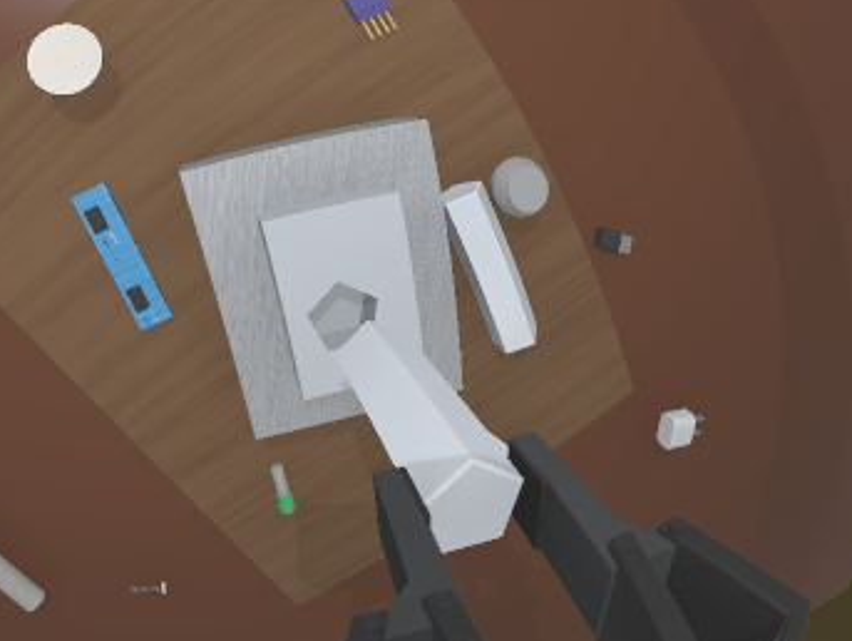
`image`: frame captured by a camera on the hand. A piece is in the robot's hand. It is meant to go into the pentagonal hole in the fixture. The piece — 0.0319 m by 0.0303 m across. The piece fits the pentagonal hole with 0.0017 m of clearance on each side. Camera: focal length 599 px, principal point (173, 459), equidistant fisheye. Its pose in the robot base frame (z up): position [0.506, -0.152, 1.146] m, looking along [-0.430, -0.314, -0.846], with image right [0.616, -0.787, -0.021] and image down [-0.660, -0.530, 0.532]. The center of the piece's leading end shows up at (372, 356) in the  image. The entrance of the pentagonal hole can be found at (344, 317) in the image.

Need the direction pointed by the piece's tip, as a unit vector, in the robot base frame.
[0.00, 0.00, -1.00]

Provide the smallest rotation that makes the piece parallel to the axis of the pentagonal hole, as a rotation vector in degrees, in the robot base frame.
[0, 0, 0]
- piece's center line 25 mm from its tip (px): (390, 382)
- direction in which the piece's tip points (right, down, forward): [0.02, -0.53, 0.85]
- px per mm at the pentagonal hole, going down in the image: 2.0

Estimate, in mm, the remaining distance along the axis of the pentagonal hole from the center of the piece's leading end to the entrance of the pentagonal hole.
Hard to tell from this far: roughly 45 to 75 mm. A closer look would help.
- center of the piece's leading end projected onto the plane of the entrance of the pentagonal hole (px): (344, 317)
